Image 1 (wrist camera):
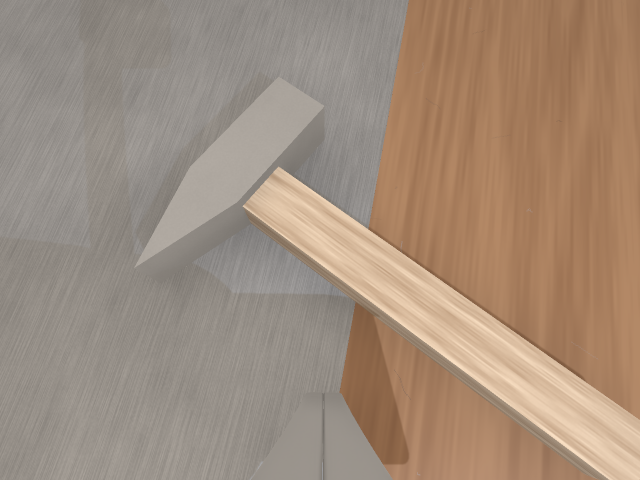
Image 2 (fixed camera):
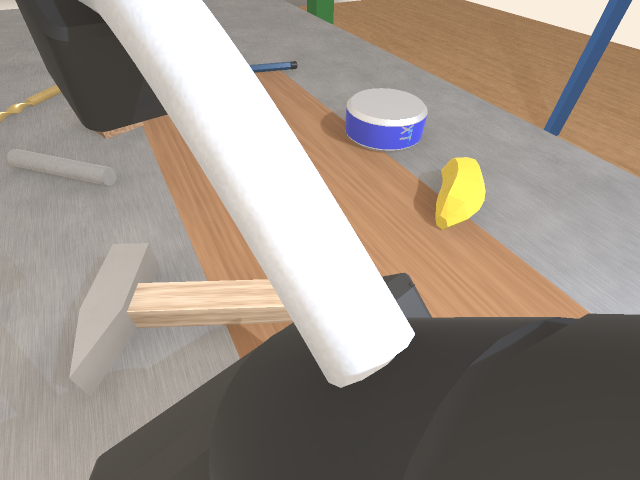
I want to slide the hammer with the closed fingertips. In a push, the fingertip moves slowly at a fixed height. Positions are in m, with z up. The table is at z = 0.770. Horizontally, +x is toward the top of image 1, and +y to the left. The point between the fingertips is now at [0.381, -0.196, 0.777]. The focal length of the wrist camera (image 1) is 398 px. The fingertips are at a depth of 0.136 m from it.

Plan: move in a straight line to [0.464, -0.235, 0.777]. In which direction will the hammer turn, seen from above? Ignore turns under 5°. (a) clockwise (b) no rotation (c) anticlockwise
c
